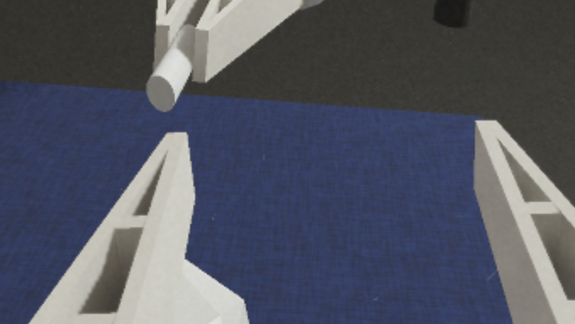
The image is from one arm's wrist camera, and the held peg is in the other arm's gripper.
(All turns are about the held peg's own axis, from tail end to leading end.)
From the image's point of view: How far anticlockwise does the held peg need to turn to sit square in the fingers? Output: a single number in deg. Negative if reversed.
-22.7
